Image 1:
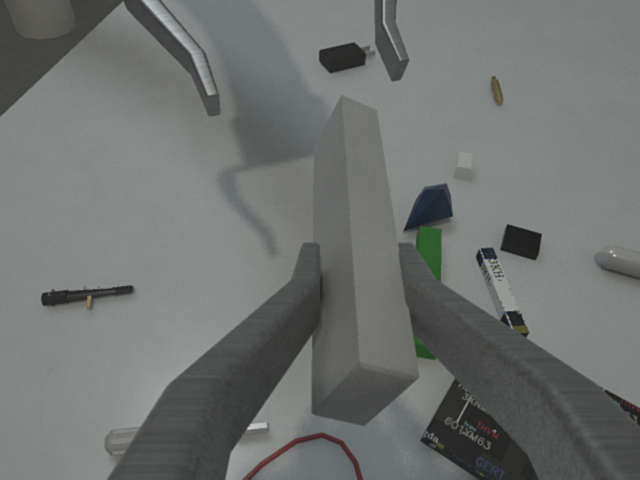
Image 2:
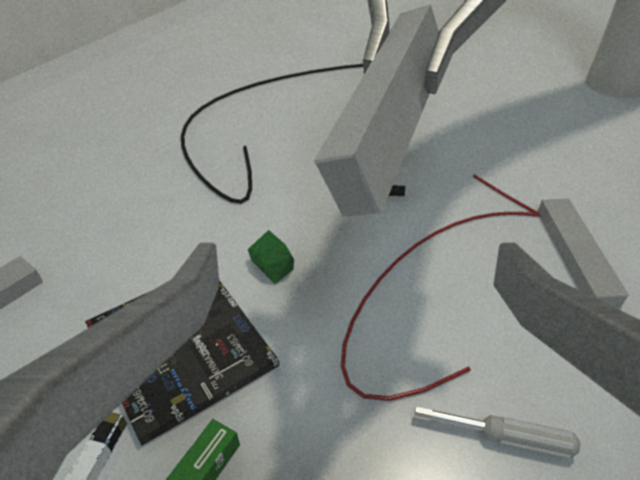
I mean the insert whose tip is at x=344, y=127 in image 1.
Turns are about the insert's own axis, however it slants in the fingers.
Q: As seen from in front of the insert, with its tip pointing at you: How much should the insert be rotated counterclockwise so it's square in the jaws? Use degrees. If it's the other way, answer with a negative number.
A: -25

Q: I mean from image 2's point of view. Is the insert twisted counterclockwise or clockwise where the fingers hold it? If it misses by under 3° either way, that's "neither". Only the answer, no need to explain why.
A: Counterclockwise
